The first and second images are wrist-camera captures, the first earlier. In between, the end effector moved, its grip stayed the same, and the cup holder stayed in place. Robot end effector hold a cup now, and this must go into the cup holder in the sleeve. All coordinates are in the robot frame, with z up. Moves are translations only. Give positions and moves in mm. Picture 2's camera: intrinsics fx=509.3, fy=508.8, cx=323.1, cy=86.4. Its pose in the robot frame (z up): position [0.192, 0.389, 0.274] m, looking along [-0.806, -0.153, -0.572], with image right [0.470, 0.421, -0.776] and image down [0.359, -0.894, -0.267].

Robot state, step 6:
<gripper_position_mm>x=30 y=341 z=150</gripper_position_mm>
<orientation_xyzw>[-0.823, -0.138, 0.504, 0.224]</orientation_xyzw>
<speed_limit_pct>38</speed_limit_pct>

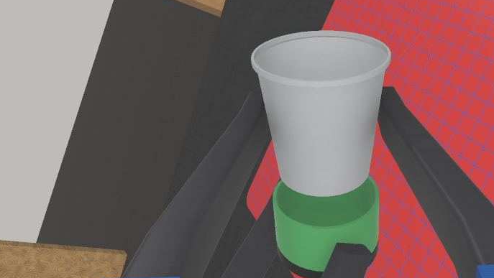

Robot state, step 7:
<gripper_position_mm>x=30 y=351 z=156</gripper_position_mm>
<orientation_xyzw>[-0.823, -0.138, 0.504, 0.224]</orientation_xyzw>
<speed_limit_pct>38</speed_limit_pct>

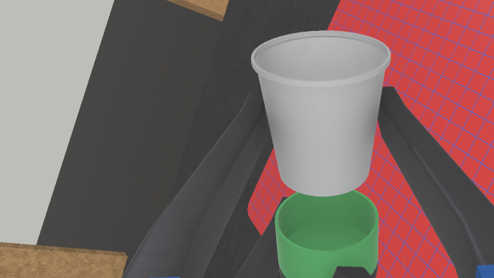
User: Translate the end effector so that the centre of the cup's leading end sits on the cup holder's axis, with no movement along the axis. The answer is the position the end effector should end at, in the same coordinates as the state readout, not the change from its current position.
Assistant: x=32 y=351 z=156

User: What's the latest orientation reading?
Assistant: [-0.823, -0.138, 0.504, 0.224]
